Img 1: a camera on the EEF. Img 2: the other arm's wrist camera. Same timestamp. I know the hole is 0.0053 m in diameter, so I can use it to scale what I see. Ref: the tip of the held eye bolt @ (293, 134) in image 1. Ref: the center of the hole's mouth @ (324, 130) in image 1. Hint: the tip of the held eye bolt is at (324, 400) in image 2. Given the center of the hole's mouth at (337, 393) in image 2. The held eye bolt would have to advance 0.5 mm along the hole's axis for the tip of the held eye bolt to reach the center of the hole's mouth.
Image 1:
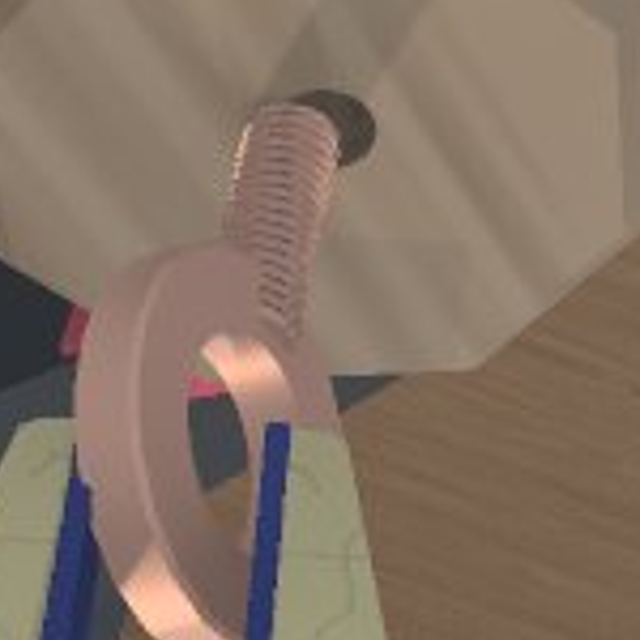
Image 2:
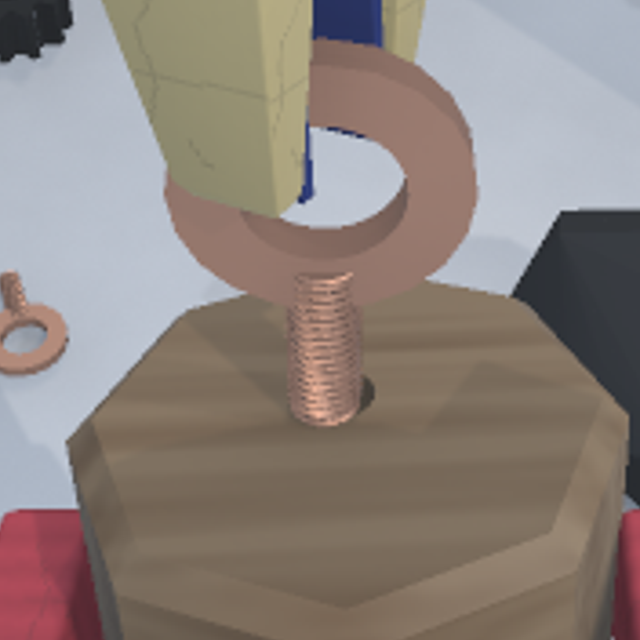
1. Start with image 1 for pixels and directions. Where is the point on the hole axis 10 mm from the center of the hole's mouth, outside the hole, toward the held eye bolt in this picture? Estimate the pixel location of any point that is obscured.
(313, 267)
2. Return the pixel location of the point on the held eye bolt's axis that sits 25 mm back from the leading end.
(195, 558)
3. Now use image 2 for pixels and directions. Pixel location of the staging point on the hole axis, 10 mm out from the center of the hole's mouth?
(329, 273)
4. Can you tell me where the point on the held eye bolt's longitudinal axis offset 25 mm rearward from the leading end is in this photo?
(322, 100)
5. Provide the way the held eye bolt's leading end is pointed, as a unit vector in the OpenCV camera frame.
[-0.05, 0.80, 0.60]
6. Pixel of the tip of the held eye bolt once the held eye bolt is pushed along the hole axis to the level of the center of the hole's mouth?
(325, 406)
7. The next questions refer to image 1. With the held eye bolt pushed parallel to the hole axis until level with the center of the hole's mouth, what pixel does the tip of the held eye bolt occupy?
(293, 128)
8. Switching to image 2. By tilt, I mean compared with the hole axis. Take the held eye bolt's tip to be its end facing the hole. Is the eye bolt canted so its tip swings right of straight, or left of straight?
Left
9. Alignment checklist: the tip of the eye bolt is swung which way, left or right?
left
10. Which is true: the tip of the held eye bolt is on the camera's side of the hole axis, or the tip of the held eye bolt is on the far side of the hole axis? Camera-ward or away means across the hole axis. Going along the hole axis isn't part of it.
camera's side
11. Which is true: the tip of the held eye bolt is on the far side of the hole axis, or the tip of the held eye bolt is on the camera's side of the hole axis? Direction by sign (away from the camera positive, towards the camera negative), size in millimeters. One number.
-1.3
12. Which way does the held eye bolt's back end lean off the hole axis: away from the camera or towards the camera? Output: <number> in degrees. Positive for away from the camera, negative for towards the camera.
-9
